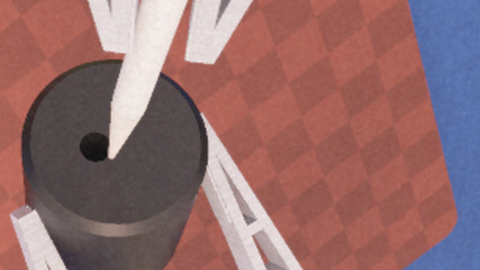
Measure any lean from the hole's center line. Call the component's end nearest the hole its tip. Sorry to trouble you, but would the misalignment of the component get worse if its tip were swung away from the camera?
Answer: Yes

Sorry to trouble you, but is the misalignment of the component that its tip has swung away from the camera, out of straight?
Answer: Yes

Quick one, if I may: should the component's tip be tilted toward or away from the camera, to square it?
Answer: Toward

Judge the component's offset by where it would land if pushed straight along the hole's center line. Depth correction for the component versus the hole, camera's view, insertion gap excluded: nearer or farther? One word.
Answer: farther

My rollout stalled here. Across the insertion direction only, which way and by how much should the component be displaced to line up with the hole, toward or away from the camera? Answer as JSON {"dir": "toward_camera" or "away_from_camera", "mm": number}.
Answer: {"dir": "away_from_camera", "mm": 3.5}

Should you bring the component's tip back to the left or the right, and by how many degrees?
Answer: The right, 4°

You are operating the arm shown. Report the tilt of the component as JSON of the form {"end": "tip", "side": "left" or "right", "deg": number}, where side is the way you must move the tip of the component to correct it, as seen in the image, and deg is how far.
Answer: {"end": "tip", "side": "right", "deg": 4}

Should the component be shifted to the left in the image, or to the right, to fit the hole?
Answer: It should be shifted to the left.
